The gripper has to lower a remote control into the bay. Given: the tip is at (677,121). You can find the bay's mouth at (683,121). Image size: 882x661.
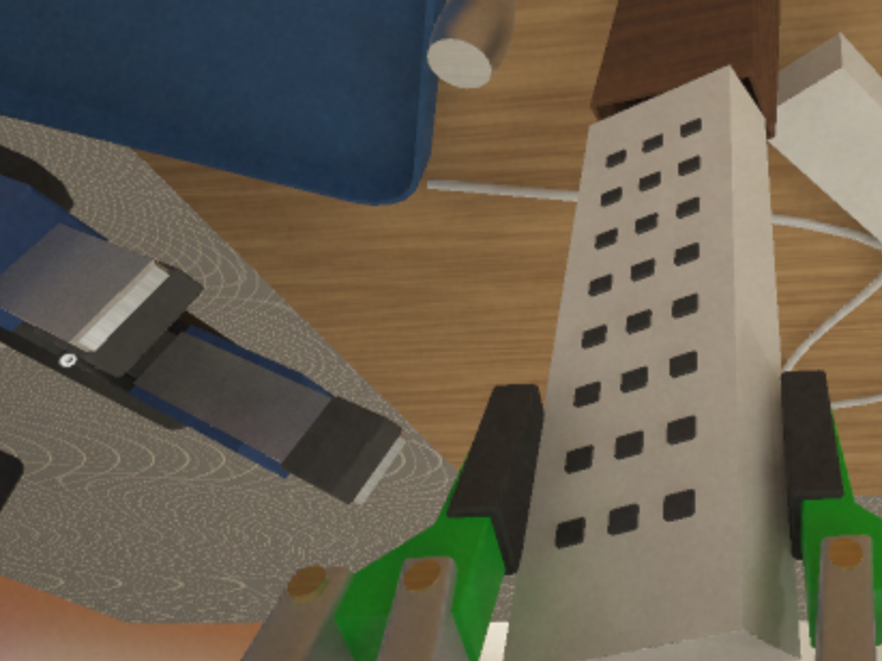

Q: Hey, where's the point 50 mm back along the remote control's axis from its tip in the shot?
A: (669,283)

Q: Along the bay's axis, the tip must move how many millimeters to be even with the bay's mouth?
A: 6.6 mm

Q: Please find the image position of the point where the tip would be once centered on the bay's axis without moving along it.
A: (681,139)

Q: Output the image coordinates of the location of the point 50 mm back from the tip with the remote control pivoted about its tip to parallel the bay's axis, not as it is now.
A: (651,286)

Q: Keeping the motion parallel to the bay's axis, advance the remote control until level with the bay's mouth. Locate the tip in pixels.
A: (680,104)

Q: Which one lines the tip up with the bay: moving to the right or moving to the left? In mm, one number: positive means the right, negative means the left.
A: 1.6

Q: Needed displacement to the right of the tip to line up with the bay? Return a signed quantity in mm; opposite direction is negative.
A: 1.6

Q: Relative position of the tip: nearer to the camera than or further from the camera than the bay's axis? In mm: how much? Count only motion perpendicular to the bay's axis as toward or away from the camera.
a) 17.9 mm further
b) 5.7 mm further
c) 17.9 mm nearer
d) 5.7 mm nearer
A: d

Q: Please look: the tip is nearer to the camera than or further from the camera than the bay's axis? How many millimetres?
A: nearer, 5.7 mm

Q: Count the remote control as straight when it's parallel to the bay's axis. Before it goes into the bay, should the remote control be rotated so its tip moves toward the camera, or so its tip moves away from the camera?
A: It should be rotated so its tip moves toward the camera.

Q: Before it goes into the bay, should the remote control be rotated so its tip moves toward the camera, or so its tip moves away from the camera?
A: It should be rotated so its tip moves toward the camera.

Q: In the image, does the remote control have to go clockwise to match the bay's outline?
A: Yes.

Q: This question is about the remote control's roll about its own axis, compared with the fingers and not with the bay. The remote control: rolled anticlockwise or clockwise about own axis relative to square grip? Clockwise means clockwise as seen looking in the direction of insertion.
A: anticlockwise

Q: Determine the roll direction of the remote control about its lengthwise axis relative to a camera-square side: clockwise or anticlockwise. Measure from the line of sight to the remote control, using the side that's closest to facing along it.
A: anticlockwise
